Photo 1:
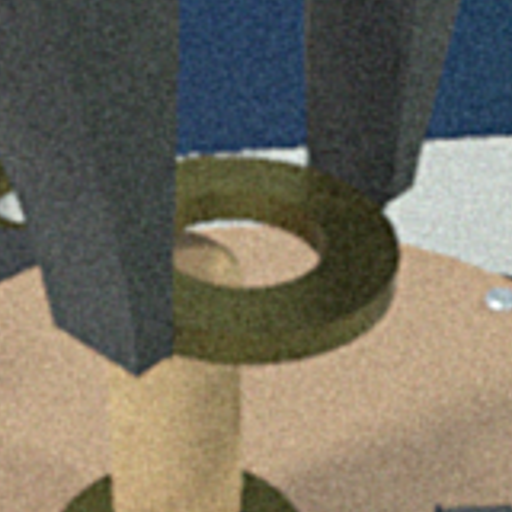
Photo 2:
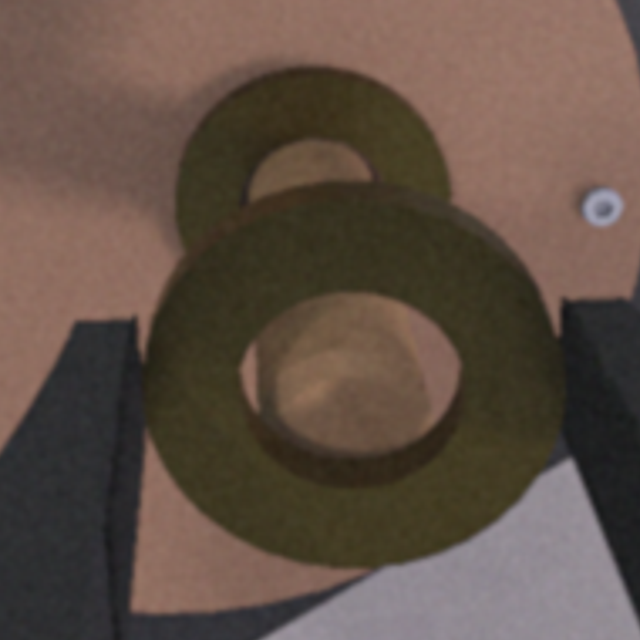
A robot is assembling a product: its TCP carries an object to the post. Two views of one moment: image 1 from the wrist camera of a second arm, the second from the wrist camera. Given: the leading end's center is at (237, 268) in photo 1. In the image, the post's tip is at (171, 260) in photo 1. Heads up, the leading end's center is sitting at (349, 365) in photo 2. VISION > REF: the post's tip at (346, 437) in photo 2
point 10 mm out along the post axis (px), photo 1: (170, 198)
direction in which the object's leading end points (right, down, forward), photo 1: [-0.04, 0.87, 0.50]
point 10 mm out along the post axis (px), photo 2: (356, 501)
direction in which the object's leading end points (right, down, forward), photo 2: [0.05, -0.29, 0.96]
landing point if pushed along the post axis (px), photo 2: (345, 339)
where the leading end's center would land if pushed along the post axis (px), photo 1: (237, 297)
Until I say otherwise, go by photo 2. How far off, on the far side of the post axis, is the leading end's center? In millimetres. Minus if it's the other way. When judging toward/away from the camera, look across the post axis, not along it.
-11.7
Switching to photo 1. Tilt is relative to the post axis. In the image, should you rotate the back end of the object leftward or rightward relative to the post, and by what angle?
Leftward, 3°
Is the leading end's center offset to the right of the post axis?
yes
